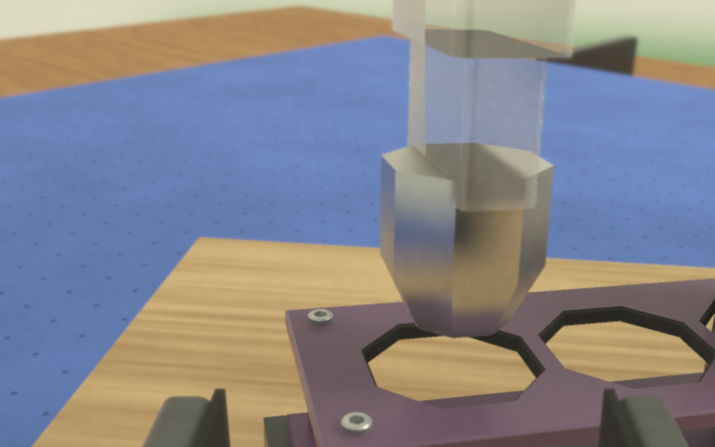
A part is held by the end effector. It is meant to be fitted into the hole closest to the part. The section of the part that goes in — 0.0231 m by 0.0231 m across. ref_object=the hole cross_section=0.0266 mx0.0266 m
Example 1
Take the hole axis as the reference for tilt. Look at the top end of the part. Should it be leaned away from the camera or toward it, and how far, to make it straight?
Toward the camera, 3 degrees
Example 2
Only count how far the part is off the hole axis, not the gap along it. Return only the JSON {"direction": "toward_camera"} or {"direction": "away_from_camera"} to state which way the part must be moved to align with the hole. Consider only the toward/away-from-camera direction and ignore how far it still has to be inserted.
{"direction": "away_from_camera"}
